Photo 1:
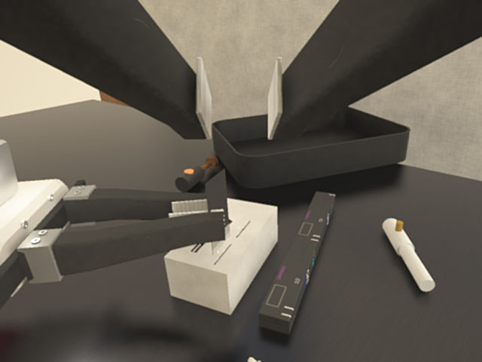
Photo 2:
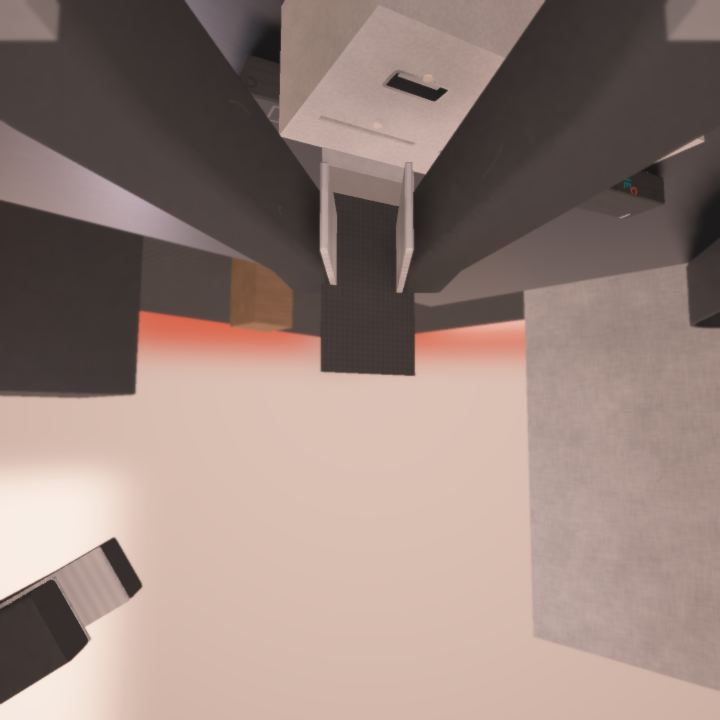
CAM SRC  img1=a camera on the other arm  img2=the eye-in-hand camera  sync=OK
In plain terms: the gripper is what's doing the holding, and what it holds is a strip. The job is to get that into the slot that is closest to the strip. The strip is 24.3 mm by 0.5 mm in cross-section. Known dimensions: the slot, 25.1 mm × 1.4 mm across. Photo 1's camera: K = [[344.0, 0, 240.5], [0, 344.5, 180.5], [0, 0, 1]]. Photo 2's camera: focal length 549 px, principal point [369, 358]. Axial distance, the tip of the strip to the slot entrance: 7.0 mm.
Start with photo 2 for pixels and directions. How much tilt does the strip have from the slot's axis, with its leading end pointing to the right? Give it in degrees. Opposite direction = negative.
0

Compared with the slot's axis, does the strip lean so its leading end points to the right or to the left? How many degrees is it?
0°

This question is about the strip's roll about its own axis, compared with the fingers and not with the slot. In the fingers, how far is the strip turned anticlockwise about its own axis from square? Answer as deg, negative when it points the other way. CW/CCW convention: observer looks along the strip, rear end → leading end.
-29
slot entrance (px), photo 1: [223, 253]
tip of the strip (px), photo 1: [221, 244]
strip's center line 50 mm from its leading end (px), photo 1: [215, 176]
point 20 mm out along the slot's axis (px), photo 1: [220, 228]
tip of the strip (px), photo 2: [369, 159]
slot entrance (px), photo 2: [369, 131]
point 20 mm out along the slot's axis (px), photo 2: [369, 213]
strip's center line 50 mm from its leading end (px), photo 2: [369, 371]
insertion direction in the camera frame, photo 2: [0.00, -0.99, 0.11]
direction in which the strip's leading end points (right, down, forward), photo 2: [0.00, -0.99, 0.11]
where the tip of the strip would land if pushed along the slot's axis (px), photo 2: [370, 131]
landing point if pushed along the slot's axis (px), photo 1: [222, 253]
